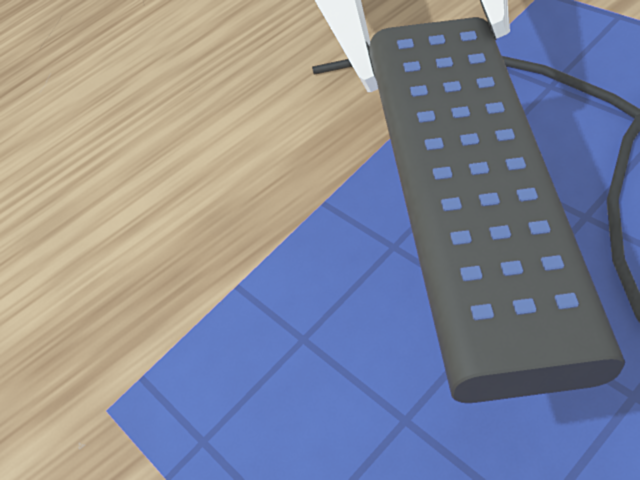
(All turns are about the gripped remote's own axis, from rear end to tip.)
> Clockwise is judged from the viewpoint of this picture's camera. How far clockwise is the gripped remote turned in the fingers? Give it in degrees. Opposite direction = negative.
21.4

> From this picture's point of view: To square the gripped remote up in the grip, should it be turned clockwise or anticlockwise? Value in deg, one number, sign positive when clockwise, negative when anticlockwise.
-21.4

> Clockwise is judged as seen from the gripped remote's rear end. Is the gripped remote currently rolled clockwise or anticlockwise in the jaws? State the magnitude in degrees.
21.4° anticlockwise

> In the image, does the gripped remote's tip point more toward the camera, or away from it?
Toward
